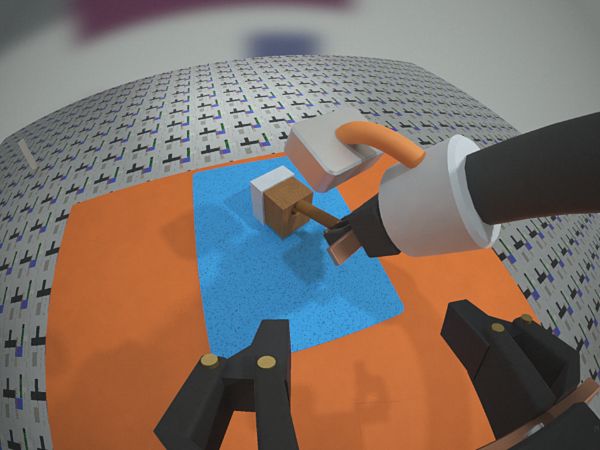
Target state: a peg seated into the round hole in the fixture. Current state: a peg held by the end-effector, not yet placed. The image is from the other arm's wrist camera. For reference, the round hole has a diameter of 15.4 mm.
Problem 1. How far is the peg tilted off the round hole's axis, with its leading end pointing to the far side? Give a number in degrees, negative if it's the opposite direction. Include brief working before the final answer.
If it were straight, the peg would be seen about 61° from end-on
It's seen about 52° from end-on
Its rear end leans 61 - 52 = 9° to the near side, so its leading end points to the far side
So: 9

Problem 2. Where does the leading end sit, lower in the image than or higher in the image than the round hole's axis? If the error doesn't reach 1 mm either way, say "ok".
Higher

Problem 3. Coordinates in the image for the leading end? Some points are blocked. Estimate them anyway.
(300, 205)

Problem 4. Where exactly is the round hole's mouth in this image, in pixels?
(297, 210)

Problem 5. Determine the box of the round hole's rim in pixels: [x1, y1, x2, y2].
[291, 204, 302, 215]

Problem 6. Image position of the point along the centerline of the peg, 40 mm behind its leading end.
(328, 220)

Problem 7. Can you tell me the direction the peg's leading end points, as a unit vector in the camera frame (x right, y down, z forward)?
[-0.69, -0.42, 0.59]

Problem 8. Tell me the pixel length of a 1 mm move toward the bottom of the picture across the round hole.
0.9

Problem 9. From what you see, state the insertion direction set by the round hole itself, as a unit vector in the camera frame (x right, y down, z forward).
[-0.67, -0.59, 0.45]

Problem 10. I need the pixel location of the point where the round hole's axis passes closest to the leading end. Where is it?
(300, 212)

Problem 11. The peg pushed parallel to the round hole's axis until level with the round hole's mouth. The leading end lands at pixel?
(297, 202)

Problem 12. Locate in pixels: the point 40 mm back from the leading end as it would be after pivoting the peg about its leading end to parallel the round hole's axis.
(326, 227)
